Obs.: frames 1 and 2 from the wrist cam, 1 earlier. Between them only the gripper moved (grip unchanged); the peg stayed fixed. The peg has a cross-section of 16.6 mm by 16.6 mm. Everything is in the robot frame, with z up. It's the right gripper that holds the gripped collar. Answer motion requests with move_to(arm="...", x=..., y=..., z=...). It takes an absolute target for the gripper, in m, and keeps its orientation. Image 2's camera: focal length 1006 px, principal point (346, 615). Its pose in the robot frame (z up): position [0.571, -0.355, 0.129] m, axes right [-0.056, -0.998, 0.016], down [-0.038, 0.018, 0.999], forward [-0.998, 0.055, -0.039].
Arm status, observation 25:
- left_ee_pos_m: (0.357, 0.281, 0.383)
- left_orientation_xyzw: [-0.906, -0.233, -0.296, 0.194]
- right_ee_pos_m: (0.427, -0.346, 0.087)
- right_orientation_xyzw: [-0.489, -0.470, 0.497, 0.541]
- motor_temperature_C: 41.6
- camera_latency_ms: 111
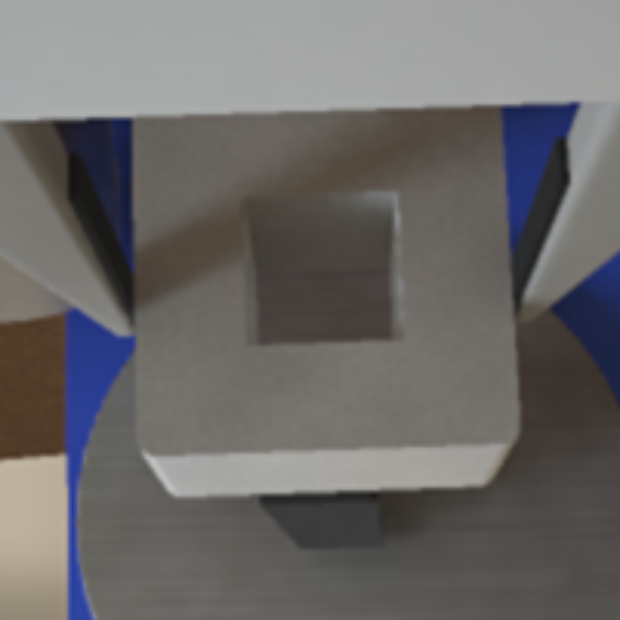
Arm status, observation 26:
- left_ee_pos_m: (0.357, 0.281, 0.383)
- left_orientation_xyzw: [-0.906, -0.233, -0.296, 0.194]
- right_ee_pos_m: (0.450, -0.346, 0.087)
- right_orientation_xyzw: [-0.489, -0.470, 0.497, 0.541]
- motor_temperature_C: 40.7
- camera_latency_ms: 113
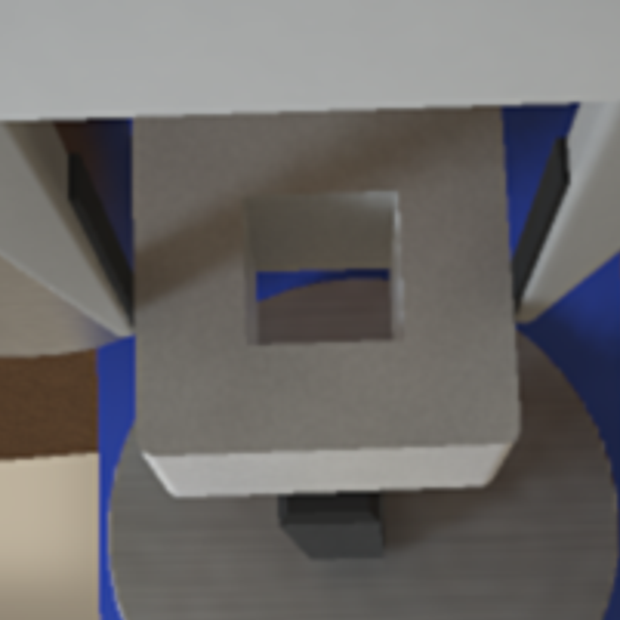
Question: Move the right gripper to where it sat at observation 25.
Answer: move_to(arm="right", x=0.427, y=-0.346, z=0.087)
